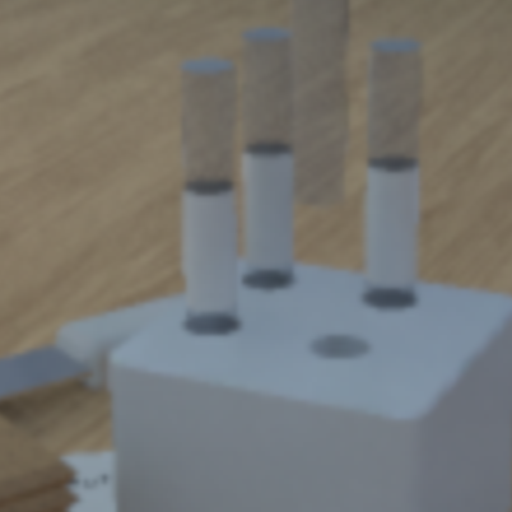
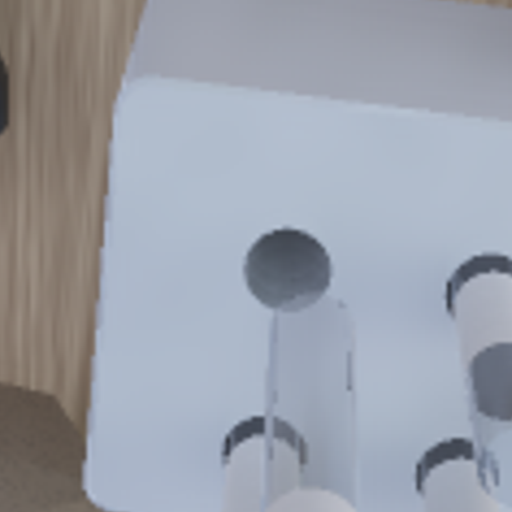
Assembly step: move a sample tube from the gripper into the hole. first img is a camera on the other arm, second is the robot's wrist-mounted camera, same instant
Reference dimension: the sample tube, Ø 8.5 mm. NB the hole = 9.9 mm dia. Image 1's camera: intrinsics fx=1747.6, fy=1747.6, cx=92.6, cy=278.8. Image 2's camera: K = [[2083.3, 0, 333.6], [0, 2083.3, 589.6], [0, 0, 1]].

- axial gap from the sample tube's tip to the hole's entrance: 26.0 mm
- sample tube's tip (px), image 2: [312, 328]
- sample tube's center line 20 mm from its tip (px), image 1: [319, 72]
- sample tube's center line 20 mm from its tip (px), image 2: [311, 420]
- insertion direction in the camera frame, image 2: [-0.01, -0.49, 0.87]
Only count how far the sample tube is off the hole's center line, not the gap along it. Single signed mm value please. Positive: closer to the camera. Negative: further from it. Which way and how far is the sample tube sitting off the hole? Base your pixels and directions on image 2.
3.7
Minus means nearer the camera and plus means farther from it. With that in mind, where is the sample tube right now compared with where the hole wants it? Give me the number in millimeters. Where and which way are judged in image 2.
-3.7 mm
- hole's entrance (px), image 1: [339, 346]
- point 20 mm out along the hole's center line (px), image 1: [340, 230]
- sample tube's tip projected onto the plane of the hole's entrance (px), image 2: [313, 240]
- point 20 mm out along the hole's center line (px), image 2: [284, 338]
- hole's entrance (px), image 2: [287, 270]
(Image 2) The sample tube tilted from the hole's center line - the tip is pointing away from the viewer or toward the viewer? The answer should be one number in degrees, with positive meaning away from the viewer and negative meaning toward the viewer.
-3
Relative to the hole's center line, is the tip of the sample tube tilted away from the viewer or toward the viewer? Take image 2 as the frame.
toward
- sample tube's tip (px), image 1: [316, 199]
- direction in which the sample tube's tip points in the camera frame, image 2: [-0.01, -0.53, 0.85]
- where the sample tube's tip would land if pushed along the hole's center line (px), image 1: [316, 353]
